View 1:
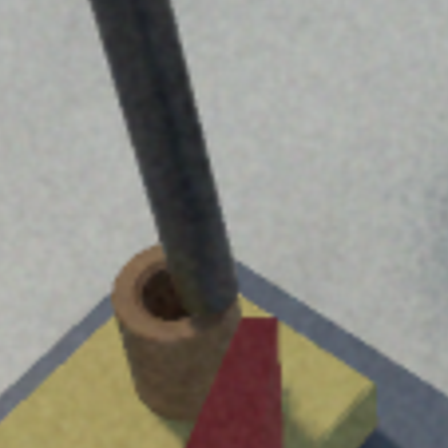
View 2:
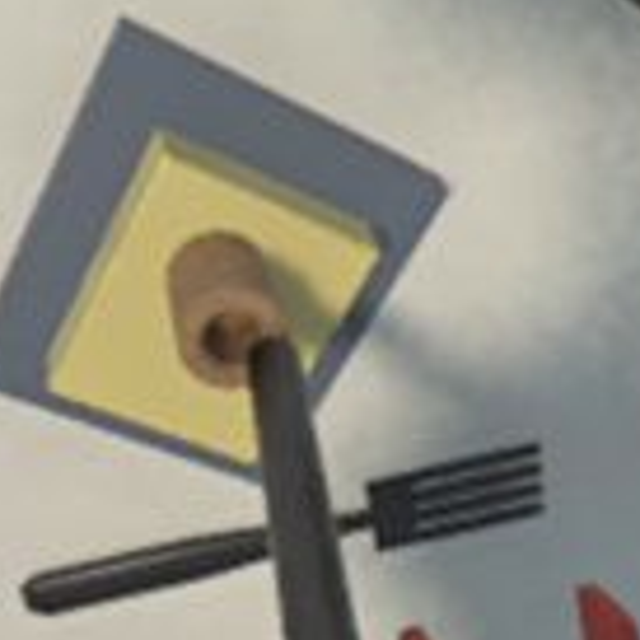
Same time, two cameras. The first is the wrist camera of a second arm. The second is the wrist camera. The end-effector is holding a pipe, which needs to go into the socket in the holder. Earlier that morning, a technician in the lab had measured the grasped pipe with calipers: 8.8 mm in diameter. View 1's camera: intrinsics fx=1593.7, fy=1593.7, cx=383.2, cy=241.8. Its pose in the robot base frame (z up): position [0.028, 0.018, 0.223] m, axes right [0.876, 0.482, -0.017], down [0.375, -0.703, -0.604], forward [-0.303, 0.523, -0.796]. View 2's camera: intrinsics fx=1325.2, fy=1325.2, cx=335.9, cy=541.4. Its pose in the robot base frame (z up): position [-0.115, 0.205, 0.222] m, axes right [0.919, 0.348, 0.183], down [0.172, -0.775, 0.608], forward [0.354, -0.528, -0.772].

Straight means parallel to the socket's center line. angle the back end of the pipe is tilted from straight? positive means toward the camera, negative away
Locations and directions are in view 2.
+2°
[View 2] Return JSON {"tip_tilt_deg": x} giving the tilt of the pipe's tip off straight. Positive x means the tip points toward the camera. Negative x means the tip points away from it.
{"tip_tilt_deg": -2}
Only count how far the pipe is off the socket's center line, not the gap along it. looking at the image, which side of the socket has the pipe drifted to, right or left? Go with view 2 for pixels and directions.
right
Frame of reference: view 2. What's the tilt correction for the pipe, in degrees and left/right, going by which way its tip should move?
3° left
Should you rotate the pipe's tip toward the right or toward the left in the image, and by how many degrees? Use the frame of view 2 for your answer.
Toward the left, 3°
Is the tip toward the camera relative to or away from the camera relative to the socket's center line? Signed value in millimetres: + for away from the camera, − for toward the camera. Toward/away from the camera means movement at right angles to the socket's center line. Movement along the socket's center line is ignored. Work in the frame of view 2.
3.0
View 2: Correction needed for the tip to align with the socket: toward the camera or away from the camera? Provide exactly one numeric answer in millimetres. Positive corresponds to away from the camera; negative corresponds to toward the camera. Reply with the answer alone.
-3.0
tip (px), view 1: (207, 289)
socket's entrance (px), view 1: (173, 289)
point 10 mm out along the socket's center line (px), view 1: (164, 245)
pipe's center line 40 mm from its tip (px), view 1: (152, 82)
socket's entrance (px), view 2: (233, 341)
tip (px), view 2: (273, 361)
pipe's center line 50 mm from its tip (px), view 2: (307, 560)
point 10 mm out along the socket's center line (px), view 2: (241, 375)
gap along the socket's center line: 3.7 mm
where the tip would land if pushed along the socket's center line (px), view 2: (270, 349)
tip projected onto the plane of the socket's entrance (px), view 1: (210, 304)
